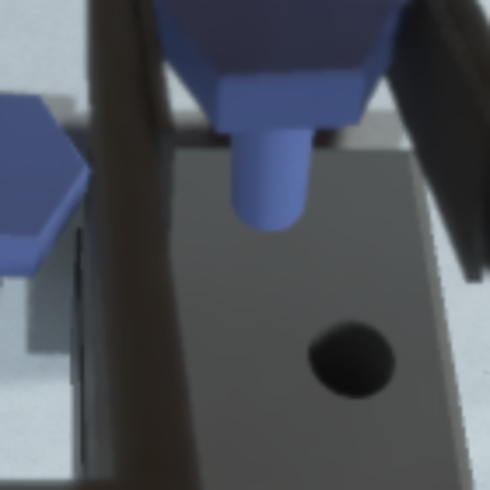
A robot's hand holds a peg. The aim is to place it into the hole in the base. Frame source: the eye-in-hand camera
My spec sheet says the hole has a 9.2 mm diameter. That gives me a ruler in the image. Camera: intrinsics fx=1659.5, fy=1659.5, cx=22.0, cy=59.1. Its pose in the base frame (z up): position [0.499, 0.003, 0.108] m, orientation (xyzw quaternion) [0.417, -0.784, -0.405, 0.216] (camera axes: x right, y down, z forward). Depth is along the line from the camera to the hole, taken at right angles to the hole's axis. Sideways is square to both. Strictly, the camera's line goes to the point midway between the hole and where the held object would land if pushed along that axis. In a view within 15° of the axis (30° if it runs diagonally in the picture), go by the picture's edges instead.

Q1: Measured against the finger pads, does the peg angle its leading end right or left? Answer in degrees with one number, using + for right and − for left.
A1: 6
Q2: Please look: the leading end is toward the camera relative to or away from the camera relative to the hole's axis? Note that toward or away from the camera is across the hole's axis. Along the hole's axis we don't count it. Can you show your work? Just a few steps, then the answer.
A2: Leading end at (267,197), hole at (351,358)
Gap along the axis ≈ 15.4 mm
Pushed straight in, it lands at (250,268)
Its miss has a component of 54.6 px away from the camera
Scale that way ≈ 8.18 px/mm
Offset = 54.6 / 8.18 = 6.7 mm
Answer: away
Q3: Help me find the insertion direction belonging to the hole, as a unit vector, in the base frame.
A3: [-0.83, 0.56, 0.00]
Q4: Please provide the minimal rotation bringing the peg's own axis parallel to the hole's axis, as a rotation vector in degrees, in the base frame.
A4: [3, 5, -6]
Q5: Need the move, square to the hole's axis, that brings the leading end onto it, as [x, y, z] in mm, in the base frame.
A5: [-5.5, -8.2, 10.7]
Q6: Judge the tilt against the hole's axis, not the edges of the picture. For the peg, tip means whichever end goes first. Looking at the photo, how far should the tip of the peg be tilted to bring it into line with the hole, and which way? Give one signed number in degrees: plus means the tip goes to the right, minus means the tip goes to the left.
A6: -4°
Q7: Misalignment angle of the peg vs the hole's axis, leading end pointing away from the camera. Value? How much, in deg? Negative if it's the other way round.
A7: 8
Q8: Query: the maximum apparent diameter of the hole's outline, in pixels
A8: 89 px
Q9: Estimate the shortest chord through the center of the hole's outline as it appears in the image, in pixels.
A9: 77 px
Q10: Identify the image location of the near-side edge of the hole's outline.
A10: (341,396)
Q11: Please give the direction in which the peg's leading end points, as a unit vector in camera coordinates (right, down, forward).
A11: [0.10, 0.49, 0.87]
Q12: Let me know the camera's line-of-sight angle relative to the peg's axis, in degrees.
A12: 25°
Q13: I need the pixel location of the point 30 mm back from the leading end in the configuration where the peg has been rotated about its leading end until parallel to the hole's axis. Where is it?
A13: (308,22)
